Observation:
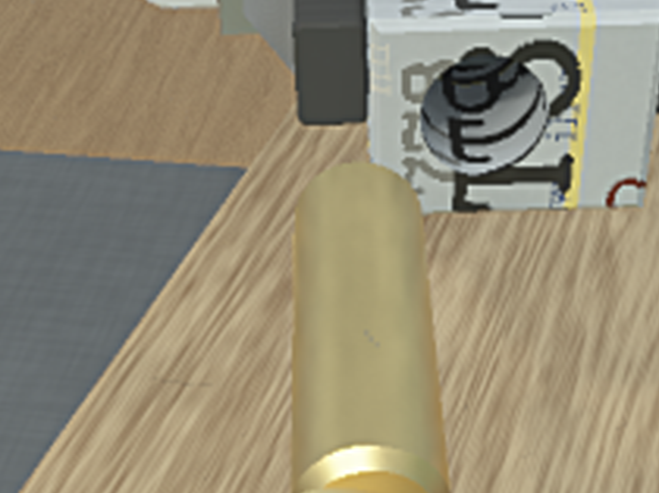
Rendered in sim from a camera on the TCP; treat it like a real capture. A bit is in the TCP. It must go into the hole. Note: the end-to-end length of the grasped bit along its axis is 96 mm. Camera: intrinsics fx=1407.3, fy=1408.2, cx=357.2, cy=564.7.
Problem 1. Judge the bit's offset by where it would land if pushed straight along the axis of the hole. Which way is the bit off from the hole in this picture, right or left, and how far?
Left, 13.8 mm
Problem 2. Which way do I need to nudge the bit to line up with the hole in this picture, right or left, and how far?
Right, 13.8 mm
